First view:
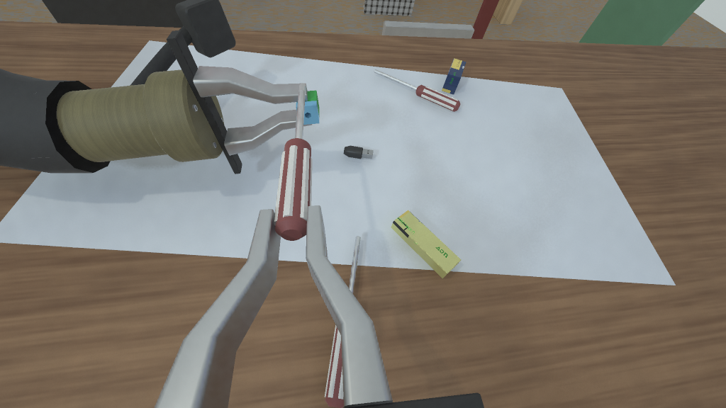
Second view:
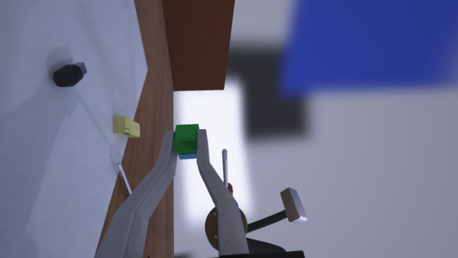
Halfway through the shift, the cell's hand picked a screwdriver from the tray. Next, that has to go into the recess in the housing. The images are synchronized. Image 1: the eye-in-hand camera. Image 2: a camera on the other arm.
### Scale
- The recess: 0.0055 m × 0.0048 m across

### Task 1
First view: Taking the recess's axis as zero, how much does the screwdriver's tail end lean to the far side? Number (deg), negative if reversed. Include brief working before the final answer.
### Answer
Leading end at (302, 85)
50 mm back along its center line: (299, 127)
If it were straight, that would be at (299, 127)
The difference has a component of 0.0 px to the far side
At about 1.37 px/mm, that's 0.0 / 1.37 = 0.0 mm
Its tail end leans asin(0.0 / 50) = 0° that way
So: 0
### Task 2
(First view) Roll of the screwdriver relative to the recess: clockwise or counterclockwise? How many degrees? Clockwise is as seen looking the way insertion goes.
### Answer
Can't tell exactly from this view: somewhere between 25 degrees clockwise and 14 degrees counterclockwise. A closer look or another angle would help.
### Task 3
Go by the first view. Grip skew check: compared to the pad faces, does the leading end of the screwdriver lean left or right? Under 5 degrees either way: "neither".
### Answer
neither
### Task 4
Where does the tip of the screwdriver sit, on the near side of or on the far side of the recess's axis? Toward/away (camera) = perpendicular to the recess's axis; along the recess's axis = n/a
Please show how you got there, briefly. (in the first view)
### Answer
The first view: leading end at (302, 85), recess at (308, 115)
The second view: leading end at (224, 150), recess at (191, 150)
Let g be the gap along the axis, d the offset away from the first view's camera, and s the offset to the right in the first view
s ≈ -5.3 mm
In the first view it looks -20.0 mm out along the axis: 0.55 g + 0.83 d + 0.02 s = -20.0
In the second view it looks 25.9 mm across the axis (right is positive): -1.0 d + 0.04 s = 25.9
Solving: g = 3.2 mm, d = -26.1 mm
So: near side
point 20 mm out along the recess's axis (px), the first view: (307, 130)
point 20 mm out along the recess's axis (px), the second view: (194, 164)
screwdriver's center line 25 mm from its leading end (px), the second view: (225, 166)
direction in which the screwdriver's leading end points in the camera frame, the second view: [-0.01, -0.68, -0.74]
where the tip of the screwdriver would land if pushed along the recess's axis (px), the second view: (224, 148)
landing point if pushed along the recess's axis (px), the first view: (302, 83)
